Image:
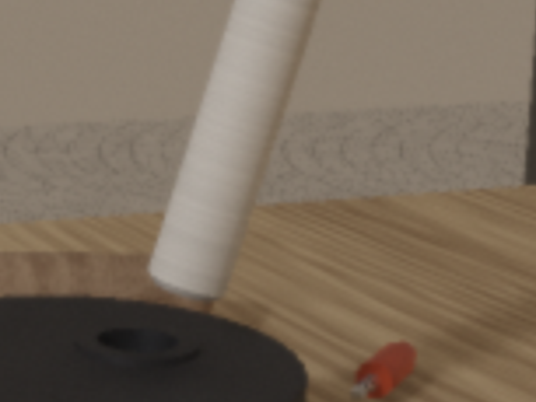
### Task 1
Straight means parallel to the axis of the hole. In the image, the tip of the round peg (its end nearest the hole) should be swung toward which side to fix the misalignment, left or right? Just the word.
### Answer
right
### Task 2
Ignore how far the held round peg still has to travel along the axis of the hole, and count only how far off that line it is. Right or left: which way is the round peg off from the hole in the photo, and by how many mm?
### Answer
Right, 9.6 mm
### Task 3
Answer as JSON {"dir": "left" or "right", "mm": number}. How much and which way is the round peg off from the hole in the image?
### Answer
{"dir": "right", "mm": 9.6}
